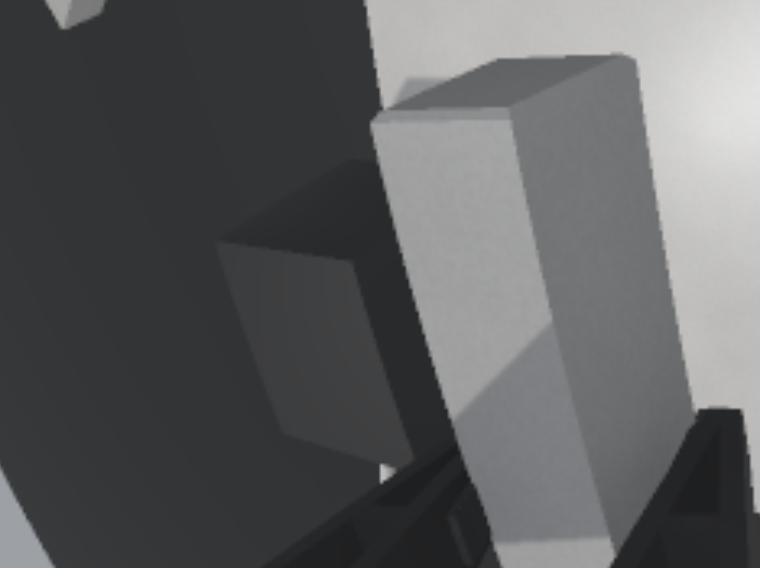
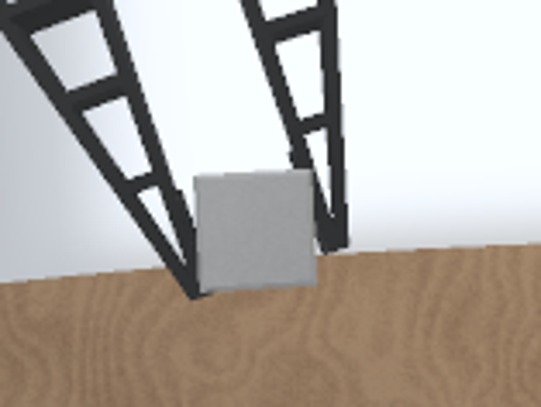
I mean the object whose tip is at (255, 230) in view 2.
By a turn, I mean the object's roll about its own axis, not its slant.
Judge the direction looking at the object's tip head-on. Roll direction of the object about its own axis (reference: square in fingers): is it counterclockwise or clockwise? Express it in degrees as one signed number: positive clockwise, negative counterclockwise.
+16
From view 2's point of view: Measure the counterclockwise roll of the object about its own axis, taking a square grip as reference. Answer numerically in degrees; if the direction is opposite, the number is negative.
-16
